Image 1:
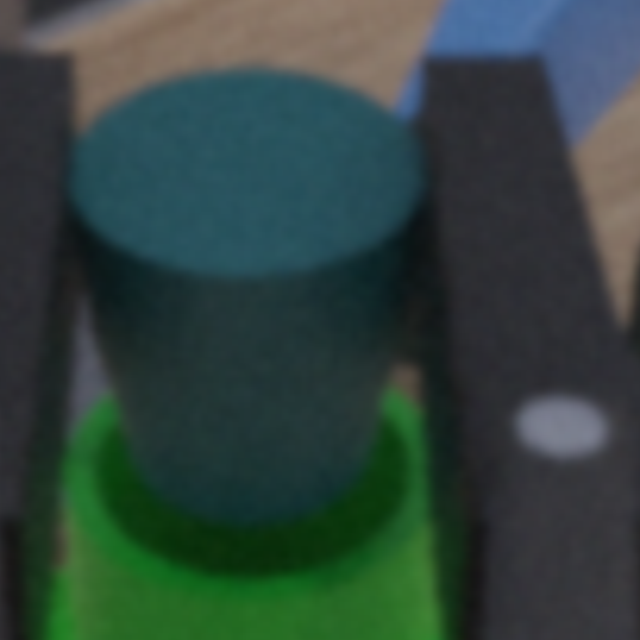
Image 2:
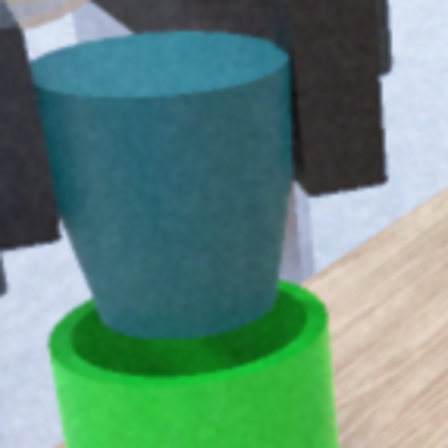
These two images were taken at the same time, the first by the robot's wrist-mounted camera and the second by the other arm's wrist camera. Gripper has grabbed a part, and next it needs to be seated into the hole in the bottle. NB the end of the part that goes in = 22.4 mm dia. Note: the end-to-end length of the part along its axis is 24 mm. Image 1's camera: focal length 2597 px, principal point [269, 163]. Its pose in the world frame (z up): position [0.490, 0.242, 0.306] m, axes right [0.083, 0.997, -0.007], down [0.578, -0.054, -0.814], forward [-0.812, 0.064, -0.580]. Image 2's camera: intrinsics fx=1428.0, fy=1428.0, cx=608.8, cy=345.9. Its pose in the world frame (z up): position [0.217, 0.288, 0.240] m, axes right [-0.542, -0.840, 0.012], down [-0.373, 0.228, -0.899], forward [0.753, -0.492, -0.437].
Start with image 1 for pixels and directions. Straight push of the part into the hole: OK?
Yes. It's lined up and straight, so slide it straight in.
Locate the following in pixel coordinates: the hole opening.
[252, 466]
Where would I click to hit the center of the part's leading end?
[250, 440]
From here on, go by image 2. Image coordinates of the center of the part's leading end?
[189, 302]
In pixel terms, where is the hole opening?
[191, 325]
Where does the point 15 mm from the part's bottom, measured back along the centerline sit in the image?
[170, 159]
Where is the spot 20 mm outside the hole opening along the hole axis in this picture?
[166, 134]
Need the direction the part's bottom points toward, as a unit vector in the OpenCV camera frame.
[-0.01, 0.90, 0.43]
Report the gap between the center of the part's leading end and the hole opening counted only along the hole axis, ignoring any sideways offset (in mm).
2
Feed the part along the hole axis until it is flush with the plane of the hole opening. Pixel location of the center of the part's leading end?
[192, 324]
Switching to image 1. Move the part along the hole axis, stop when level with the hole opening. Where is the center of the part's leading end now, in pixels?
[250, 466]
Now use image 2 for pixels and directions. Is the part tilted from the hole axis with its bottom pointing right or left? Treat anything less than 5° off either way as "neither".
neither
